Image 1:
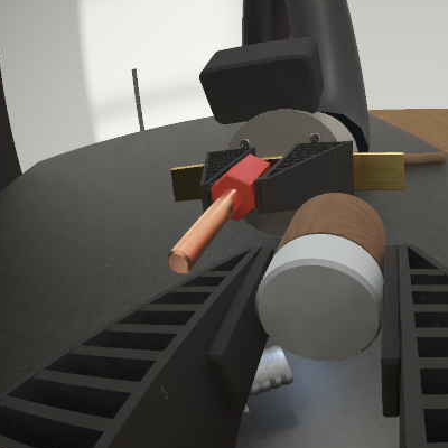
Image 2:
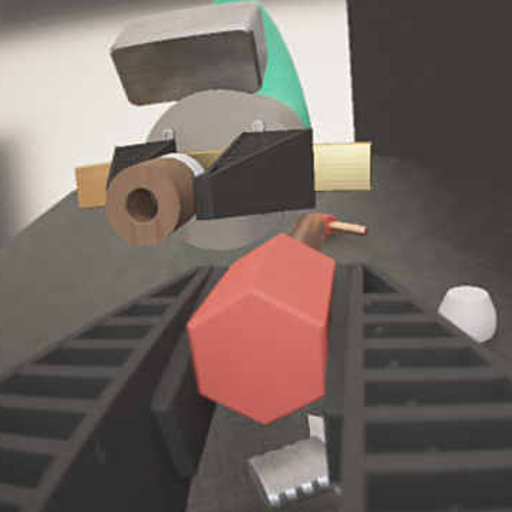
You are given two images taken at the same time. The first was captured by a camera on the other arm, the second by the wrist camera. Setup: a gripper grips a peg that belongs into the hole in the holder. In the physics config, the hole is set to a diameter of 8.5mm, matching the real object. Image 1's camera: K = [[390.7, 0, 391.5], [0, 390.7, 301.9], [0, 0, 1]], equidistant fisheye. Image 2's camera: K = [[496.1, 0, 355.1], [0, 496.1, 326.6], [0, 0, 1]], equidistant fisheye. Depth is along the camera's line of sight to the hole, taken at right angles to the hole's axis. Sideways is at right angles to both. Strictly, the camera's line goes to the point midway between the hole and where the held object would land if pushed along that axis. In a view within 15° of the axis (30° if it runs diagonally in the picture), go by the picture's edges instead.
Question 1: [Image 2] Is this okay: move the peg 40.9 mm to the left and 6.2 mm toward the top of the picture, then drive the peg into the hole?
Yes. It's already straight, so go ahead.
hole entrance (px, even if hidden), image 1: (337, 237)
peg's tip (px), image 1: (178, 263)
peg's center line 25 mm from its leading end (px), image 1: (215, 218)
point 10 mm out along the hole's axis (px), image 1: (342, 217)
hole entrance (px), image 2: (141, 206)
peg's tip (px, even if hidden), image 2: (310, 227)
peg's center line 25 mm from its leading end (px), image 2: (297, 259)
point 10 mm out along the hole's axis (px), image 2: (123, 215)
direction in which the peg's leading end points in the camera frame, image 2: [0.00, -0.41, 0.91]
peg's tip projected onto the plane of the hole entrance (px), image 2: (311, 224)
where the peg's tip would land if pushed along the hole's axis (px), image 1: (173, 269)
